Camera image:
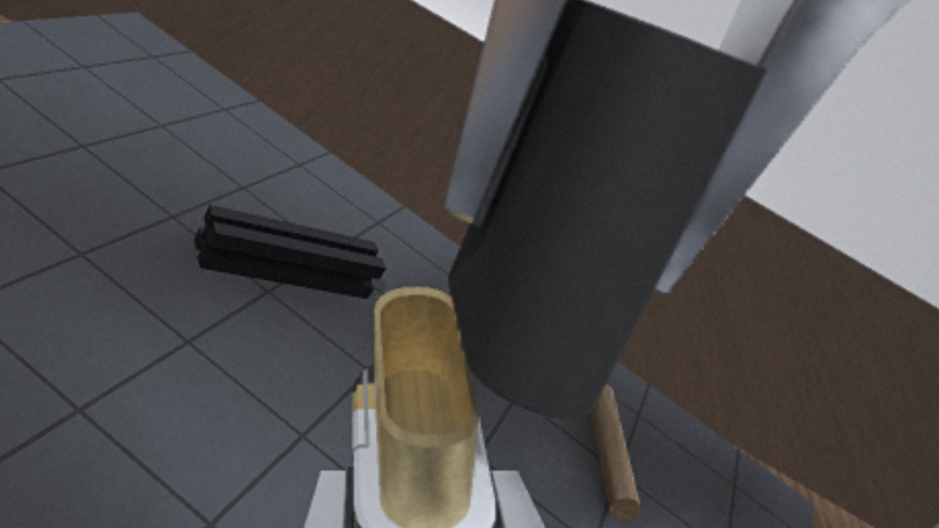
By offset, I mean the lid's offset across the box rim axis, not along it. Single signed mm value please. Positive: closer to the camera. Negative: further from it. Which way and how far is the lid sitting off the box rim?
1

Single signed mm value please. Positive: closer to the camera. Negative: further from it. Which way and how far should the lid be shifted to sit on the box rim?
-1

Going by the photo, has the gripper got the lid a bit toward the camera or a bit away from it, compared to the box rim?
A bit toward the camera, 1 mm.

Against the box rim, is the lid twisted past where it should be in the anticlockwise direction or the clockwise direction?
clockwise

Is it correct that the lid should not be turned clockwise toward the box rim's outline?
Yes

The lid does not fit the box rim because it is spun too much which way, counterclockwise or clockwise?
clockwise

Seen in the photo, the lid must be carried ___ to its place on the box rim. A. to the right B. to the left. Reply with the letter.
B

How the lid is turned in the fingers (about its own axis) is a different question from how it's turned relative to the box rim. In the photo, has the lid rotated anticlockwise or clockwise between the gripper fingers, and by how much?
It has rotated 12° anticlockwise between the fingers.

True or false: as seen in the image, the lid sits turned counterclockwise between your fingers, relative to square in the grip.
True

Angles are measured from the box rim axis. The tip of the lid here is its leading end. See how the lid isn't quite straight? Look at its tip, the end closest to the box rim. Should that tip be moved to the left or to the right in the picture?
Right

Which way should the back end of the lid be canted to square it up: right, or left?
It should be canted left.

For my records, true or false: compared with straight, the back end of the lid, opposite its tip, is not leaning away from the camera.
False

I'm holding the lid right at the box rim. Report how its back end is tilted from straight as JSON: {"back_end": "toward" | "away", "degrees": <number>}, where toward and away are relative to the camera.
{"back_end": "away", "degrees": 14}

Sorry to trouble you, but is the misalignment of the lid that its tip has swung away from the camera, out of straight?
No
